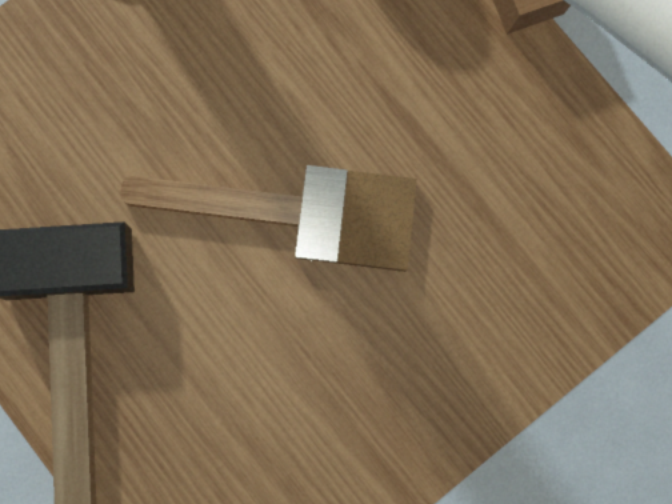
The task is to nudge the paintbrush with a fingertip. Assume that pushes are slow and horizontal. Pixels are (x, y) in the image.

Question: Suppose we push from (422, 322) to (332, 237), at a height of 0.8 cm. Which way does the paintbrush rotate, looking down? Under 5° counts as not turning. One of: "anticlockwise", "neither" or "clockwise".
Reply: anticlockwise
